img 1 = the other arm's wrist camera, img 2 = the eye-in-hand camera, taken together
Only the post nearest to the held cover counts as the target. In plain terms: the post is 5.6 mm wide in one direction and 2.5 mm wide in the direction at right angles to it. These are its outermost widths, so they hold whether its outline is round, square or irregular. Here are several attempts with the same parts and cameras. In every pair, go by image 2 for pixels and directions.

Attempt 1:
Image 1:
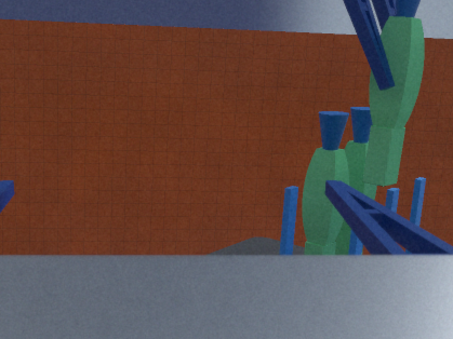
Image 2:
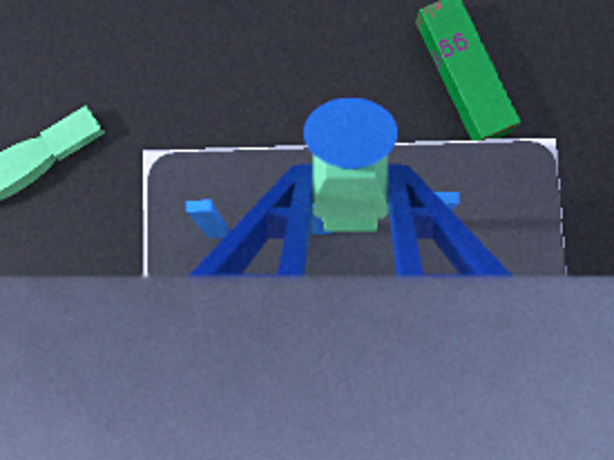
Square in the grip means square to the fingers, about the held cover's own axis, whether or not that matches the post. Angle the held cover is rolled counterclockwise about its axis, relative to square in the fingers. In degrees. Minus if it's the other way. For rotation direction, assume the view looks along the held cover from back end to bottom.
0
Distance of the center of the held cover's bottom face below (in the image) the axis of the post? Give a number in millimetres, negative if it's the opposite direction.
+3
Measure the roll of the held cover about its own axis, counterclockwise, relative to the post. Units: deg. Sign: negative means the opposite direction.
-2
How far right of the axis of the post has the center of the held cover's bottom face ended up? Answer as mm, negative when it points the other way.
+6
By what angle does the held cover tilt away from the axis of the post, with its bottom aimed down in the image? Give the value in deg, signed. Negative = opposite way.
+1
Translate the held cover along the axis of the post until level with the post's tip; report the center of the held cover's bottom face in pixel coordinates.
(350,214)
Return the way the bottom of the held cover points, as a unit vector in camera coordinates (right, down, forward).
[0.00, 0.19, 0.98]

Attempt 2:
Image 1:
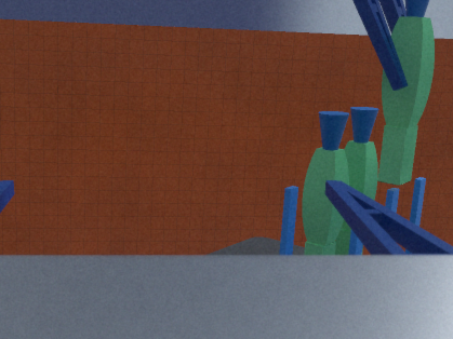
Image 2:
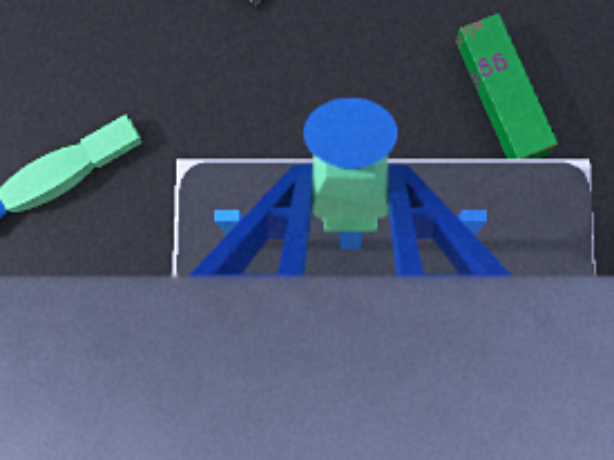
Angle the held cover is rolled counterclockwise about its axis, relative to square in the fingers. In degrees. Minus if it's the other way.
0
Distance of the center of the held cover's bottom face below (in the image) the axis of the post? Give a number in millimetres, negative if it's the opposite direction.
0
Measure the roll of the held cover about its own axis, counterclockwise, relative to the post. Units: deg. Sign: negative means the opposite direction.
0
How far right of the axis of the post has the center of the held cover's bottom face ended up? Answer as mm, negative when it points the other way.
0
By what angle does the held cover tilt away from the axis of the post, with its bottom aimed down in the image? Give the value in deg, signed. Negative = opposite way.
0
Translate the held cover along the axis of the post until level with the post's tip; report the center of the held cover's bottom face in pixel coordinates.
(350,215)
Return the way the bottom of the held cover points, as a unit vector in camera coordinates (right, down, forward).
[0.00, 0.19, 0.98]
